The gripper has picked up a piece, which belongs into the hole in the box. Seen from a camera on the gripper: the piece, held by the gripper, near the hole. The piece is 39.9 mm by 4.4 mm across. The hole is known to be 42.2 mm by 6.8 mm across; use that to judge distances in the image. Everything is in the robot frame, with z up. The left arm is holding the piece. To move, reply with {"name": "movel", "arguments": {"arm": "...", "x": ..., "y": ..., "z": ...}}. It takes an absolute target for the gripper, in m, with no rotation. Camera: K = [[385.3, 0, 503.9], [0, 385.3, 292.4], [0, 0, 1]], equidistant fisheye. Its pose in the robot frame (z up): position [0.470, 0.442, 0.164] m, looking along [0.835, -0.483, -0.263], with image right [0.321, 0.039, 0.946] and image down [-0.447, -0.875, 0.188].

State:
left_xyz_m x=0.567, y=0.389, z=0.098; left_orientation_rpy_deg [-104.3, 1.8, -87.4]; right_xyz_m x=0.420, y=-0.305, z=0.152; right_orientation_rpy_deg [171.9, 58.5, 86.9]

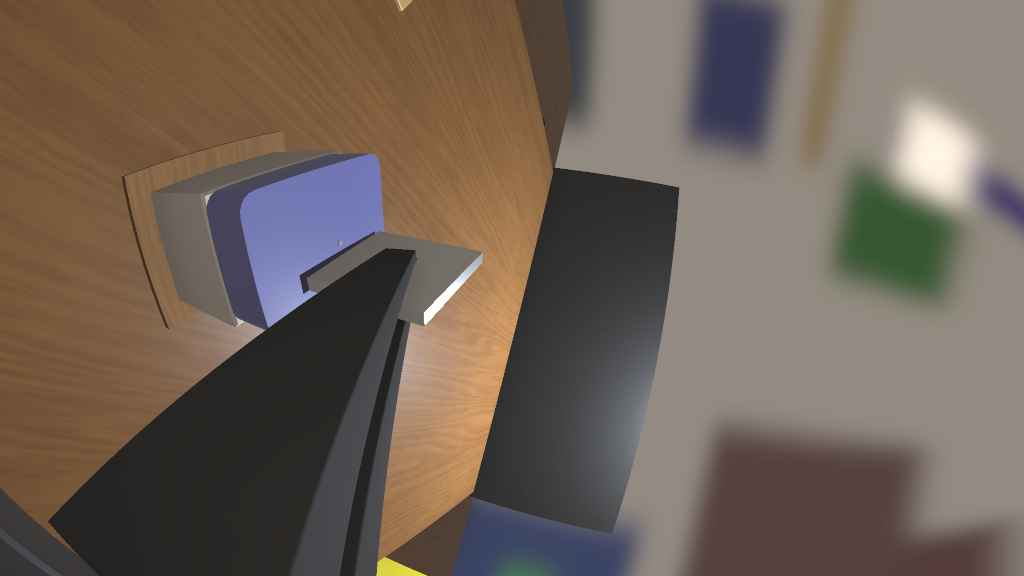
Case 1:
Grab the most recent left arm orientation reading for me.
[-104.3, 1.8, -87.4]

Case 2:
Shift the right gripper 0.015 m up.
{"name": "movel", "arguments": {"arm": "right", "x": 0.420, "y": -0.305, "z": 0.167}}

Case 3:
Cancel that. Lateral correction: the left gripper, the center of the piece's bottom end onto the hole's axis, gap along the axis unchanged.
{"name": "movel", "arguments": {"arm": "left", "x": 0.568, "y": 0.388, "z": 0.098}}
